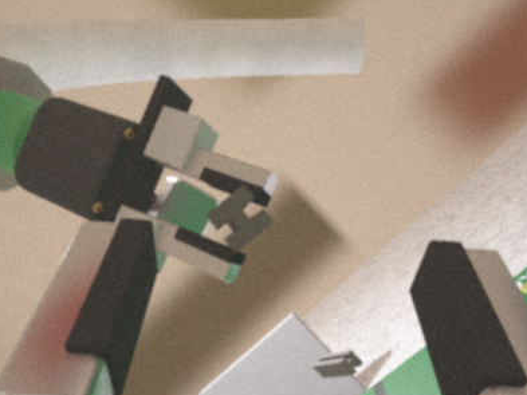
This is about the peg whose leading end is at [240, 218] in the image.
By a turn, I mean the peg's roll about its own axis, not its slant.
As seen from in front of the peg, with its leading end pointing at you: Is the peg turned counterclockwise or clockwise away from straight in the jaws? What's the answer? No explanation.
clockwise
